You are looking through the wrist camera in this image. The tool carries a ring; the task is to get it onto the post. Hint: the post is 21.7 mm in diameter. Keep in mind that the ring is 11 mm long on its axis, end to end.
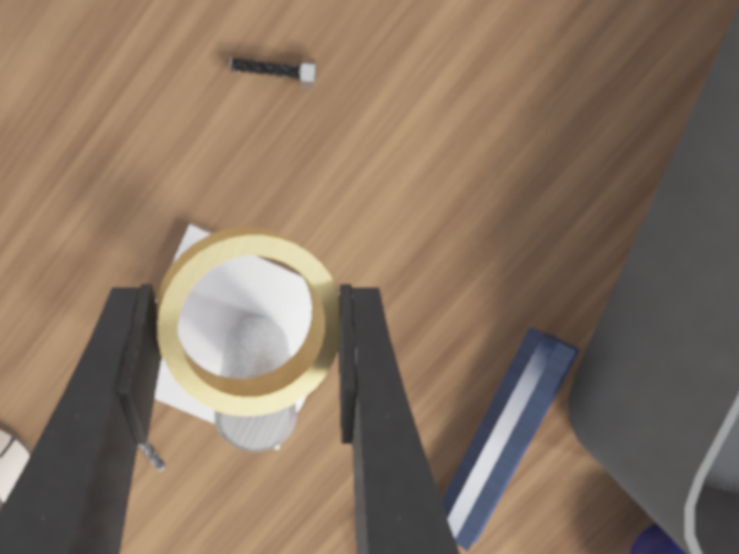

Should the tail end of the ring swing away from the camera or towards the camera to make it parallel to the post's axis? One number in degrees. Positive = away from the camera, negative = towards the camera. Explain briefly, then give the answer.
Leading end at (244, 313)
10 mm back along its center line: (252, 327)
If it were straight, that would be at (243, 327)
The difference has a component of 1.1 px towards the camera
At about 4.97 px/mm, that's 1.1 / 4.97 = 0.2 mm
Its tail end leans asin(0.2 / 10) = 1° that way, so its leading end points away from the camera
Answer: 1

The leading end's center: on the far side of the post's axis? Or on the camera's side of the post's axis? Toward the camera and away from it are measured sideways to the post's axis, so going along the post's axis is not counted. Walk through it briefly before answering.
Leading end at (244, 313), post at (255, 417)
Gap along the axis ≈ 25.9 mm
Pushed straight on, it lands at (247, 284)
Its miss has a component of 132.1 px towards the camera
Scale that way ≈ 3.79 px/mm
Offset = 132.1 / 3.79 = 34.9 mm
Answer: Camera's side

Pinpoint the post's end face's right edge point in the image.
(289, 418)

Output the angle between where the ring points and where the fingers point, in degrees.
34

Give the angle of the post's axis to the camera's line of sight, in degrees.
24

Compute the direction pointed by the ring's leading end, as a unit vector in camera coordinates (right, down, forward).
[-0.24, -0.30, 0.92]

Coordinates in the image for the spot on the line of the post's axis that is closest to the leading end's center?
(254, 465)
